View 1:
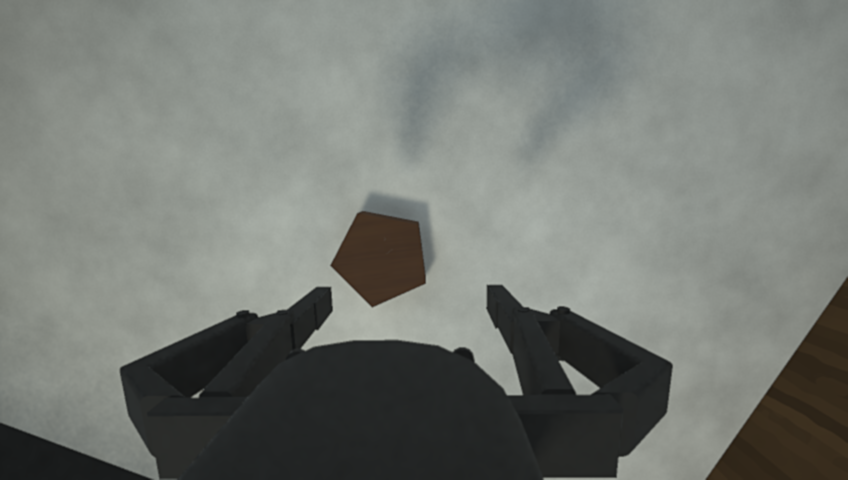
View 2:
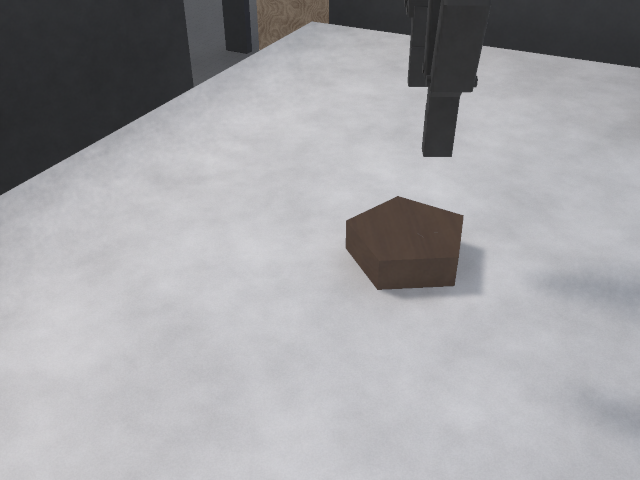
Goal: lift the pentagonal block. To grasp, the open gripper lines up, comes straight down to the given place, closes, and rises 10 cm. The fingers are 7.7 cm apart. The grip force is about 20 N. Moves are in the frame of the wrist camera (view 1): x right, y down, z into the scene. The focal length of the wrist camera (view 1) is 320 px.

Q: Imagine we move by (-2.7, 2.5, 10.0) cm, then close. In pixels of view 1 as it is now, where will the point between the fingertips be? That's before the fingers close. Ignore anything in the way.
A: (381, 306)

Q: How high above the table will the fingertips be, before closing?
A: 1.5 cm

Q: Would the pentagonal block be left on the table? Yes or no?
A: Yes

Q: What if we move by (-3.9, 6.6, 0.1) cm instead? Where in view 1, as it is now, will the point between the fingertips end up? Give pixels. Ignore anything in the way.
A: (331, 428)

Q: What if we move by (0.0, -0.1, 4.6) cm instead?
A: (412, 283)
